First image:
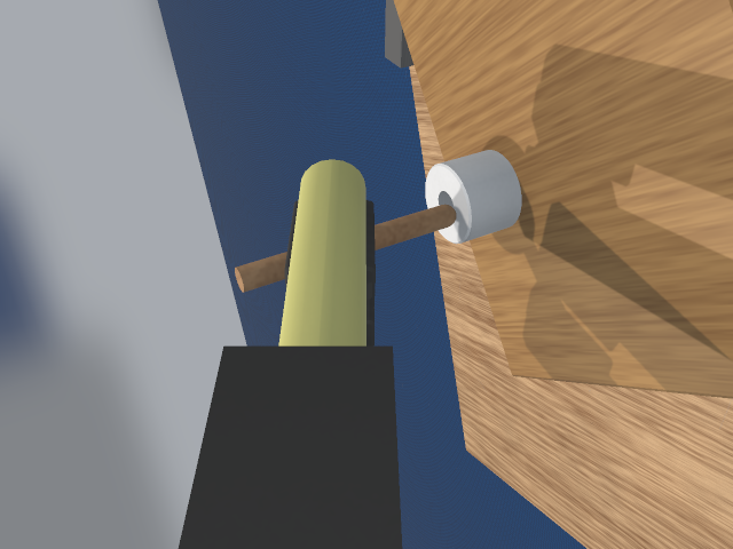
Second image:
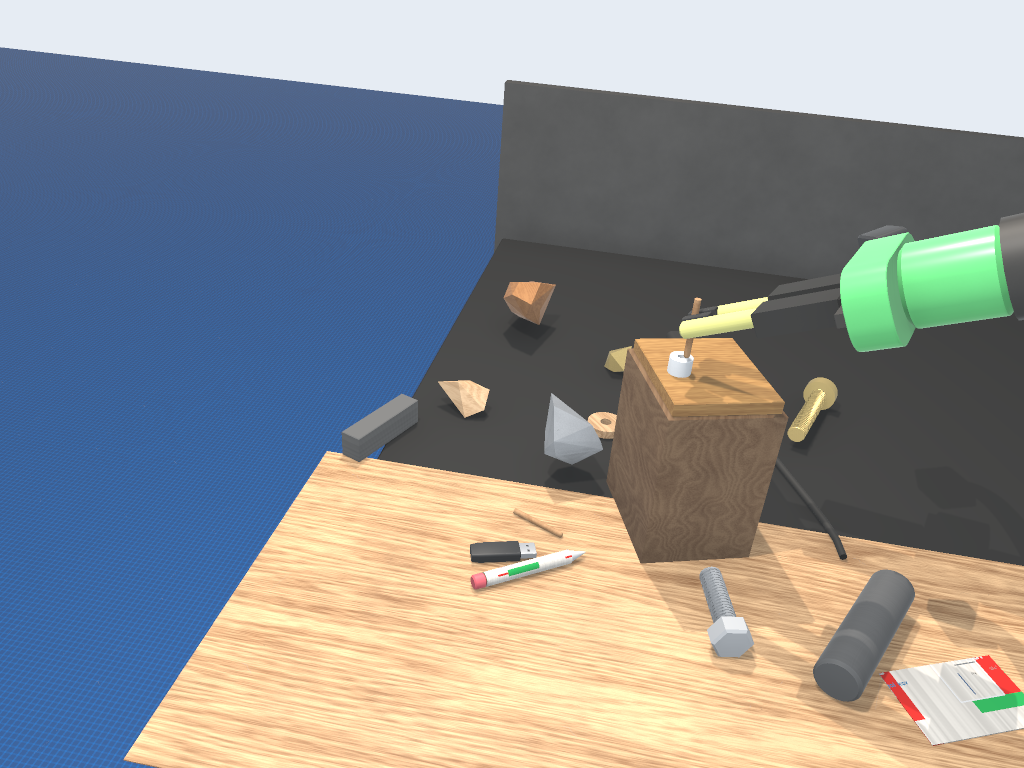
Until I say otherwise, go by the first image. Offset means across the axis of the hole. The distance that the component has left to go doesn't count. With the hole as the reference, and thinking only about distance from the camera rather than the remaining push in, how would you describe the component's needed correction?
Further from the camera
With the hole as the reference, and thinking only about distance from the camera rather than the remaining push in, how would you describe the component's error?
Closer to the camera than the target
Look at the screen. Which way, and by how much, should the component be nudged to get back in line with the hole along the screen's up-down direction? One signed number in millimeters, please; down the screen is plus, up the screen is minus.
-2.1 mm
